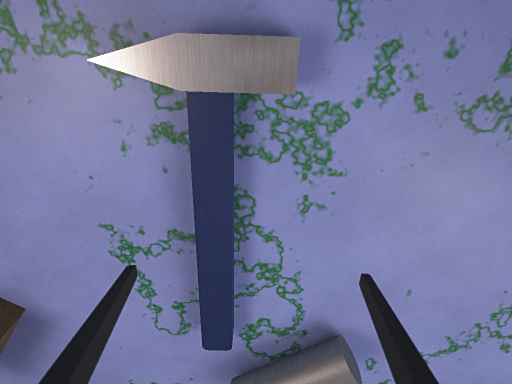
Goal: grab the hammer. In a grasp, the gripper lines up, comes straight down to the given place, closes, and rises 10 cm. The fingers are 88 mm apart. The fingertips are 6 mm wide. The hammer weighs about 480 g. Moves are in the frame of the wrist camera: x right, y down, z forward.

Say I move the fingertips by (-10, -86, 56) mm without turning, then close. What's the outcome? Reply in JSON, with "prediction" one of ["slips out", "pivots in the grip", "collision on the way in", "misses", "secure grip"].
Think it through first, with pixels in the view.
Open fingertips: (155, 93) and (310, 100)
Their height above the table: 5 mm
Way in: clear.
The fingers overlap it by 14 mm from their tips.
Width at the pads: 23 mm
Once gripped, the pads press on it head-on.
Weight: about 480 g
Center of mass: (216, 87), 6 mm horizontally from the middle of where it's gripped
The pads can hold that.
Answer: {"prediction": "secure grip"}
